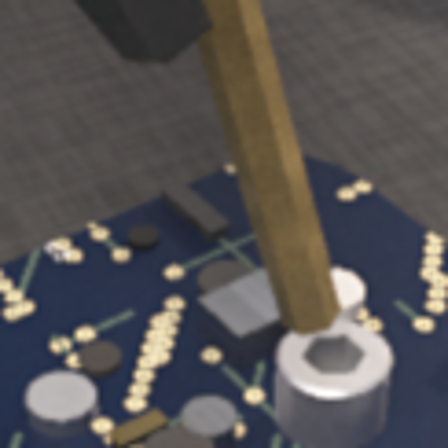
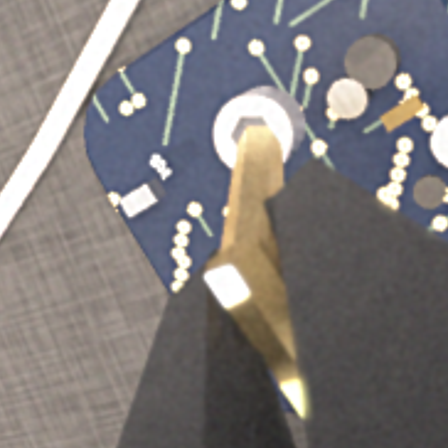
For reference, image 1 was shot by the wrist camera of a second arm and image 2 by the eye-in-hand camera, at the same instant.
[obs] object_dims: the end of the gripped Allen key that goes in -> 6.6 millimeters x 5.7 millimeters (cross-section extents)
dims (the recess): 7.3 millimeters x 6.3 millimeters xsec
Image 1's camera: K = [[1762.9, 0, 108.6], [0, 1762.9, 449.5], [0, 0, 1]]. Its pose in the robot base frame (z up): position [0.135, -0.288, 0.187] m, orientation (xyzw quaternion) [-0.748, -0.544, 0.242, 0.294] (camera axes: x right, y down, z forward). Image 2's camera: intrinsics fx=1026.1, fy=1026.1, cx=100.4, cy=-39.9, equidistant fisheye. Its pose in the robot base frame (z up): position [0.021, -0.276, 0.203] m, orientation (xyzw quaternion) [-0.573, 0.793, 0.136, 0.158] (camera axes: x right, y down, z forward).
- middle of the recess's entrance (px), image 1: (333, 354)
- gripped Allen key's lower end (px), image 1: (312, 319)
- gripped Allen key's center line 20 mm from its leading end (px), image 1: (269, 169)
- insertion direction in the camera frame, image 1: [0.04, 0.70, 0.71]
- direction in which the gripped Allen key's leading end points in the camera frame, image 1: [0.29, 0.70, 0.65]
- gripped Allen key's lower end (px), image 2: (259, 145)
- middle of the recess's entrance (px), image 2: (252, 135)
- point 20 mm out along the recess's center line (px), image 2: (211, 165)
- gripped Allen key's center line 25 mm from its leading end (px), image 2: (256, 195)
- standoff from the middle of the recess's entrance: 4.9 mm
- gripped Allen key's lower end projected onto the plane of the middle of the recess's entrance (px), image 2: (268, 138)
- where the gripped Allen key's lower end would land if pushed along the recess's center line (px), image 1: (310, 353)

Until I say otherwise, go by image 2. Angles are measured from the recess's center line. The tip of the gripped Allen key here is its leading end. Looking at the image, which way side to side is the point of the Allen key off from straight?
Left

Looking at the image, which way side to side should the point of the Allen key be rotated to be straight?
Right

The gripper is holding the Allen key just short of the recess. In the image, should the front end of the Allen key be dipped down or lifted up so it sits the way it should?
down

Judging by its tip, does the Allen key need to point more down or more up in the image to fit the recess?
down

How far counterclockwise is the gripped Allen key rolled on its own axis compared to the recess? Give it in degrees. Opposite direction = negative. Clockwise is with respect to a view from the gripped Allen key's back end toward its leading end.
-1

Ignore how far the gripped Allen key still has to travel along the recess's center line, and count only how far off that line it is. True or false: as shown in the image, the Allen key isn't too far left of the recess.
True
